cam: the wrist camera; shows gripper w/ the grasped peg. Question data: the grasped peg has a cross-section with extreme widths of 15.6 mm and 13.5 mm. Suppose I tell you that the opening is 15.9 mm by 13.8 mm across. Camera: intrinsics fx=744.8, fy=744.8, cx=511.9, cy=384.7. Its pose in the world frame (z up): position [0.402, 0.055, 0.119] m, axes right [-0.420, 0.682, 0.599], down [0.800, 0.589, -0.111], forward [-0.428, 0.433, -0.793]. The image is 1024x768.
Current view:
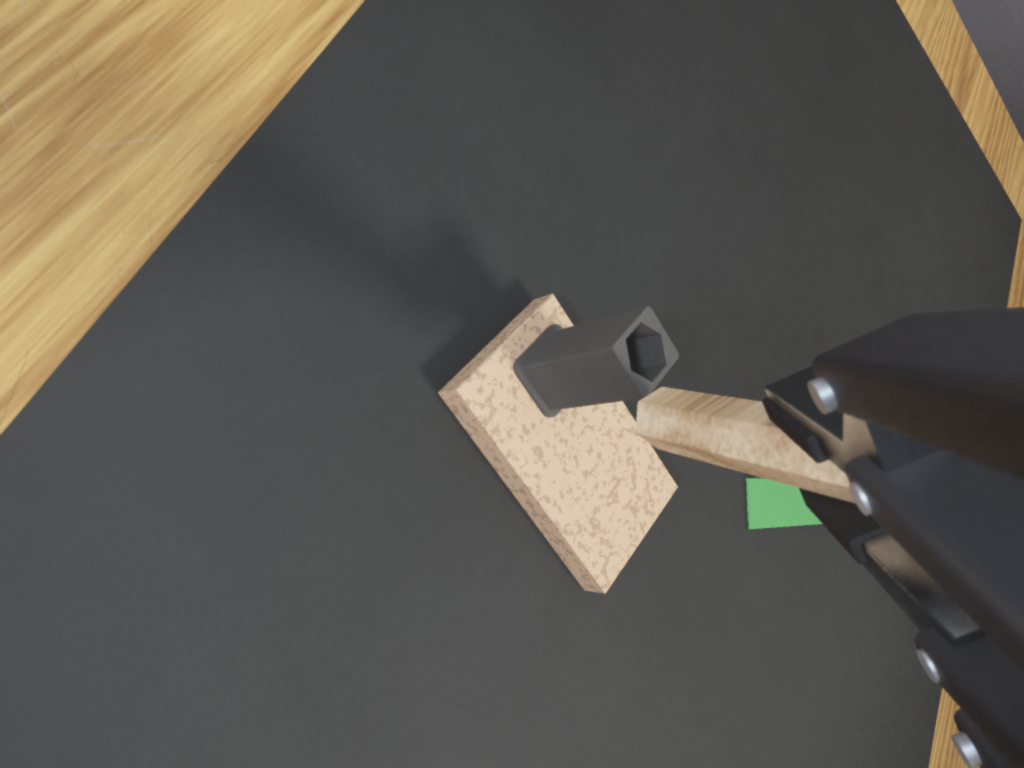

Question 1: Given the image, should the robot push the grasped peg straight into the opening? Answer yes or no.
No. Swing the grasped peg's back end 10 degrees toward the top of the picture and 13 degrees further from the camera, pivoting on its tip. Turn it 10 degrees anticlockwise, as seen from its back end. Move the grasped peg 17.1 mm toward the top of the picture and 4.8 mm further from the camera. Then slide it straight in.
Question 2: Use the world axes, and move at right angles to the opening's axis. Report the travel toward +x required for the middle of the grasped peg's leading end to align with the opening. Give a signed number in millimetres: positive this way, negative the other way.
-15.9
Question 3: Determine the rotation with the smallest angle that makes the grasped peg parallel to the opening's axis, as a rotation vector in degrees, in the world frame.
[-3, -16, 0]
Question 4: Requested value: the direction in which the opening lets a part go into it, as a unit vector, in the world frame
[0.00, 0.00, -1.00]
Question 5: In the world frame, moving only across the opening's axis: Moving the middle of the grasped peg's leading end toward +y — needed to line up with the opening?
No
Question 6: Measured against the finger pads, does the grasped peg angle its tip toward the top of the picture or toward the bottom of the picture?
Up
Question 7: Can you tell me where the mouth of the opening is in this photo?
(647, 351)
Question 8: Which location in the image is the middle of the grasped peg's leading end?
(659, 417)
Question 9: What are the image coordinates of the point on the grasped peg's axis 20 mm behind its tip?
(712, 429)
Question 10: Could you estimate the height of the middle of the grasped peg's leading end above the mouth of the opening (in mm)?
4.9 mm
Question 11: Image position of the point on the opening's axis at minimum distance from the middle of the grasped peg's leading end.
(661, 348)
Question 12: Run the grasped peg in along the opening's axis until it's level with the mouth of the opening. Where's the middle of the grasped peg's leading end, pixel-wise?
(644, 419)
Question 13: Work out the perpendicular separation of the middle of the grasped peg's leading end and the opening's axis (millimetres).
17.7 mm
